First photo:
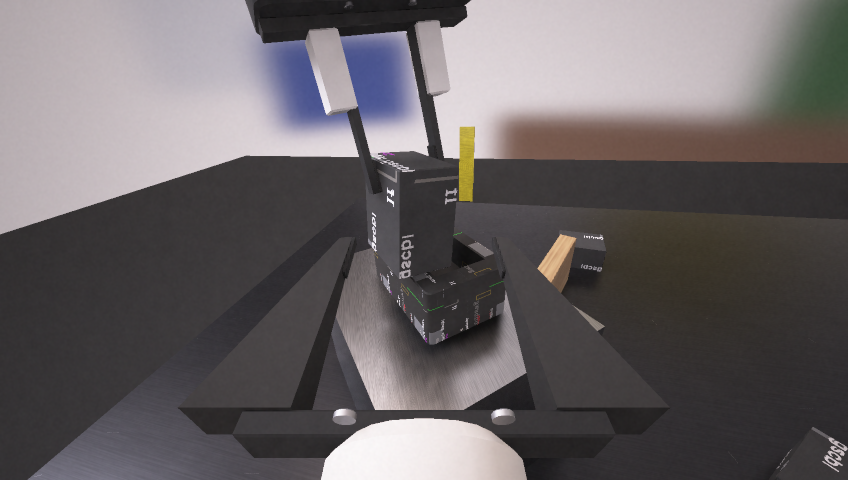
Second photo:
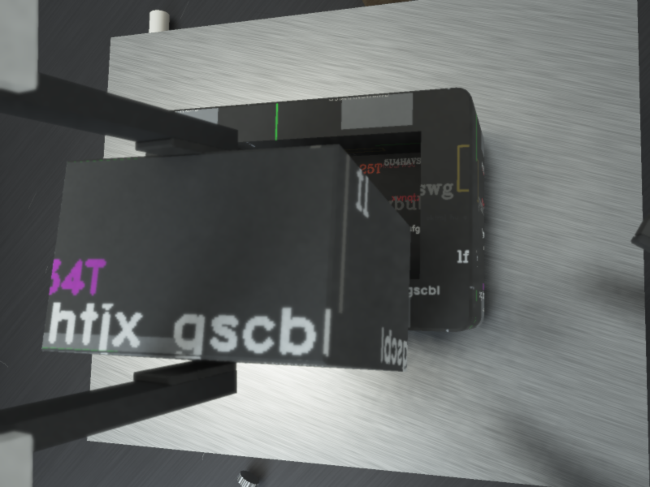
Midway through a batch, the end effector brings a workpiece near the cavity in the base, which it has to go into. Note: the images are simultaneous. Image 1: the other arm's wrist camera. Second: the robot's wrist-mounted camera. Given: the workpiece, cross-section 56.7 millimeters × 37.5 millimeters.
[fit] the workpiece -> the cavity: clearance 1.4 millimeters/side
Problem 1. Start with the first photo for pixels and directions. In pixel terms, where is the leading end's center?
(406, 254)
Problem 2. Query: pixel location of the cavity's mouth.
(438, 249)
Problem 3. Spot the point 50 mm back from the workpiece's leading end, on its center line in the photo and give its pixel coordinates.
(407, 185)
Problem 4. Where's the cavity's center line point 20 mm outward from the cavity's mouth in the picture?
(437, 225)
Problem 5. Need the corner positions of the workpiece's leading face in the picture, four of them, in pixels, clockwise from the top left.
(369, 243), (412, 235), (449, 266), (399, 279)
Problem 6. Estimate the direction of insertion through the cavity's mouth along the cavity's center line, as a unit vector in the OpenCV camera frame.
[0.04, 0.88, 0.47]
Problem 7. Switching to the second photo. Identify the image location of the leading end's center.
(306, 296)
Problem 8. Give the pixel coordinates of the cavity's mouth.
(315, 207)
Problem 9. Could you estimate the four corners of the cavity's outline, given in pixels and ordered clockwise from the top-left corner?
(222, 143), (421, 131), (419, 279), (217, 277)
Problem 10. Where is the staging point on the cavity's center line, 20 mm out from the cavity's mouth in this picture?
(290, 194)
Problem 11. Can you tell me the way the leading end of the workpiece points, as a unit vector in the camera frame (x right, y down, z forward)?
[0.31, 0.20, 0.93]
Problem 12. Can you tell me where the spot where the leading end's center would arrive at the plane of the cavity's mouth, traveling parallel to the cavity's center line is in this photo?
(310, 297)
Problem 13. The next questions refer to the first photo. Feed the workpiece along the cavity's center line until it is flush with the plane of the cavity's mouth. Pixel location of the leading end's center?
(407, 258)
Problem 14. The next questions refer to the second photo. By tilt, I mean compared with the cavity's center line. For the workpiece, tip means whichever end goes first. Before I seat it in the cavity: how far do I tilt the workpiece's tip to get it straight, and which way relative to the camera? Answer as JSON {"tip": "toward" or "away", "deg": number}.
{"tip": "away", "deg": 2}
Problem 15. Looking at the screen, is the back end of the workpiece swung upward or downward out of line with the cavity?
upward
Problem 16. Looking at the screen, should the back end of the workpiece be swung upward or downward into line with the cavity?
downward
